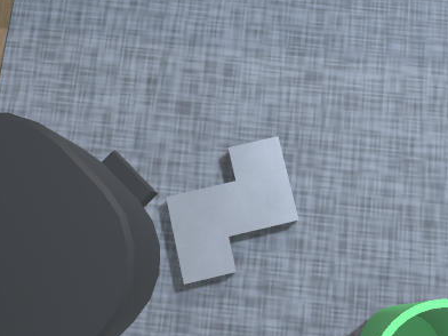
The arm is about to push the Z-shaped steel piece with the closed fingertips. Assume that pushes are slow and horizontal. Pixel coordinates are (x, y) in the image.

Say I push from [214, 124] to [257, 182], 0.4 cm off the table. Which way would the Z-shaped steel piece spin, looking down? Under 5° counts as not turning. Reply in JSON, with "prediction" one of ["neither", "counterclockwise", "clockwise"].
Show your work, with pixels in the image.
In the image, it goes mostly down.
The center of mass is at [232, 209].
The push's line passes right of the center of mass.
Pushing down, right of the center of mass, turns it clockwise.
Answer: {"prediction": "clockwise"}
